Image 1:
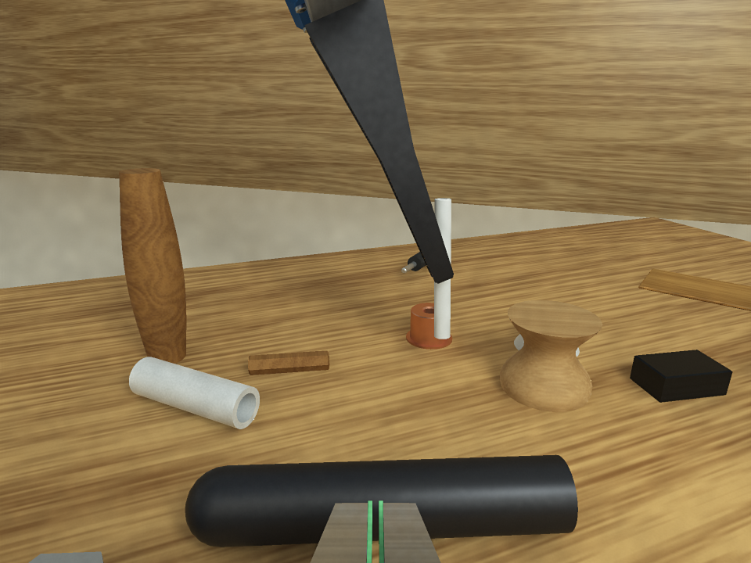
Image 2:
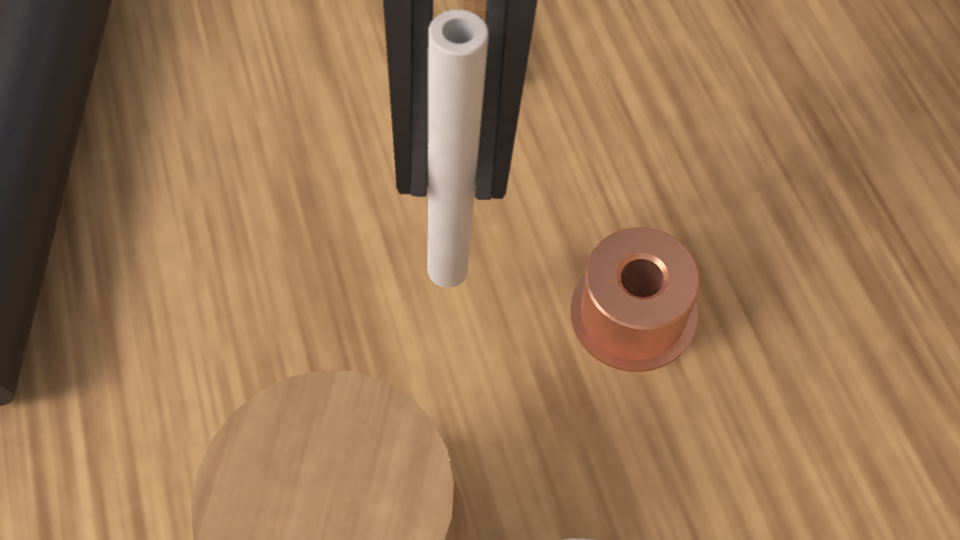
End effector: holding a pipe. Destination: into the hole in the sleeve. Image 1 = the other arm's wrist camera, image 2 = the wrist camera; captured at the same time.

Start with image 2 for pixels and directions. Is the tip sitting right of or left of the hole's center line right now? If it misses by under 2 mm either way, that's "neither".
left
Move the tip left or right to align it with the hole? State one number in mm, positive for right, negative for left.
34.5
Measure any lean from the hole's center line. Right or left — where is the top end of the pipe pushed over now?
It is pushed over to the right.
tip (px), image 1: [442, 336]
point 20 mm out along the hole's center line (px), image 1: [432, 273]
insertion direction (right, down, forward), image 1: [-0.01, 0.94, 0.35]
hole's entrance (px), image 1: [430, 310]
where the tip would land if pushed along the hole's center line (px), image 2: [448, 274]
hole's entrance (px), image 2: [642, 276]
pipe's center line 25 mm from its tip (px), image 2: [451, 194]
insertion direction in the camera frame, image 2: [0.04, 0.44, 0.90]
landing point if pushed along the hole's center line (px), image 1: [442, 340]
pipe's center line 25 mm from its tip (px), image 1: [442, 282]
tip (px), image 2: [447, 269]
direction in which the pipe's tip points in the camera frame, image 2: [-0.05, 0.47, 0.88]
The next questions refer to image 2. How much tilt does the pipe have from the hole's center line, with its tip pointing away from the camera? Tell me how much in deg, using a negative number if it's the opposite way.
-2
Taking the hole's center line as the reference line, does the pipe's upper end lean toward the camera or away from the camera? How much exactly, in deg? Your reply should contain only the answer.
away, 2°
